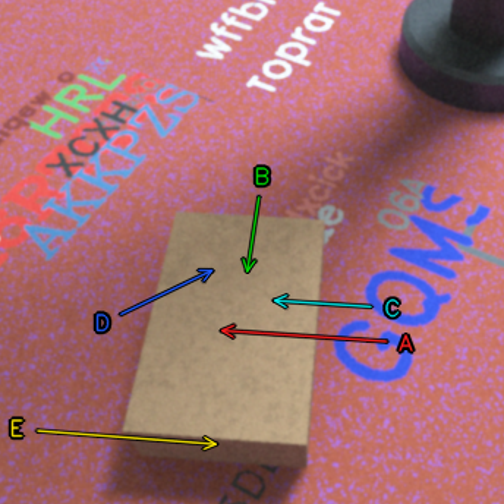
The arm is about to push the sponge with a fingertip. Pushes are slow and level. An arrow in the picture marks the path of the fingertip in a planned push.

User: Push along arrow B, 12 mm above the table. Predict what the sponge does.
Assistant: It slides along with almost no turn.
